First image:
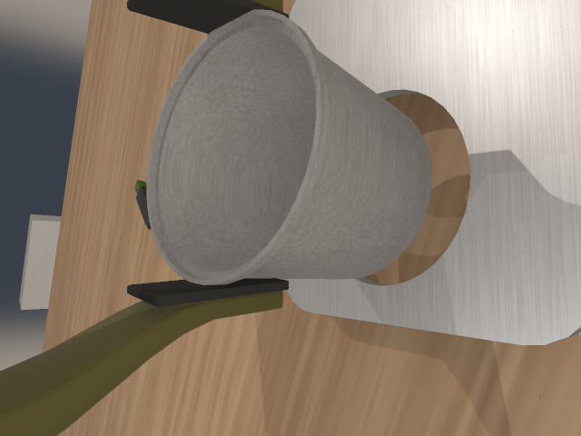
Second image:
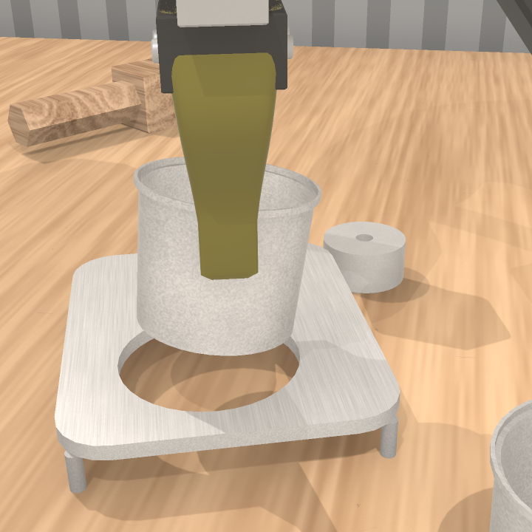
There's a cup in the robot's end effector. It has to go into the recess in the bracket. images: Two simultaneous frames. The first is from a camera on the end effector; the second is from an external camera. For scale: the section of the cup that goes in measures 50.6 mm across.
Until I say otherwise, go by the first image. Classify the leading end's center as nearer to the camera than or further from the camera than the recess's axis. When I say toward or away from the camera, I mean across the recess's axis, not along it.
nearer
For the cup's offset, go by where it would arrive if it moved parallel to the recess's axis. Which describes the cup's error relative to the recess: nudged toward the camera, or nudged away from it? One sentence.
It's nudged toward the camera.
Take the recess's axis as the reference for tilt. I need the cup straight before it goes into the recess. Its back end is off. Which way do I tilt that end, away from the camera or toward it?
Away from the camera.
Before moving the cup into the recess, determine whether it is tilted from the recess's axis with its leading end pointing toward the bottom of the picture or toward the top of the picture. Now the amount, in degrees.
down, 5.6 degrees
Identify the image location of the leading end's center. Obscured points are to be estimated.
[347, 189]
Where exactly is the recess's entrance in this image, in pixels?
[378, 187]
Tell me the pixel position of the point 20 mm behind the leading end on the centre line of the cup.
[300, 173]
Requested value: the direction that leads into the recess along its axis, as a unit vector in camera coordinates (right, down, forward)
[0.78, 0.07, 0.62]
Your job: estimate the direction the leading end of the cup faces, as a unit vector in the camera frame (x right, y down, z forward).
[0.69, 0.15, 0.71]
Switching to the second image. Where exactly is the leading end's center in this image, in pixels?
[215, 318]
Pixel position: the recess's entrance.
[209, 357]
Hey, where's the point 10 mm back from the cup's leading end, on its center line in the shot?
[218, 290]
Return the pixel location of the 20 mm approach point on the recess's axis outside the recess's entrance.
[206, 304]
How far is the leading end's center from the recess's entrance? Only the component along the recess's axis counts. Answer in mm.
16.2 mm
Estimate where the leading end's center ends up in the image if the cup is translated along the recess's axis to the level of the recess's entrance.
[217, 360]
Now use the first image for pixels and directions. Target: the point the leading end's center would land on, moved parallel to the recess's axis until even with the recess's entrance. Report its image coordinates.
[384, 195]
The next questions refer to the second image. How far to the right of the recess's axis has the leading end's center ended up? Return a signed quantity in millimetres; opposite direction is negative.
2.7
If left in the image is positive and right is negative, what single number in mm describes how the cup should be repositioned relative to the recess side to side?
+2.7 mm
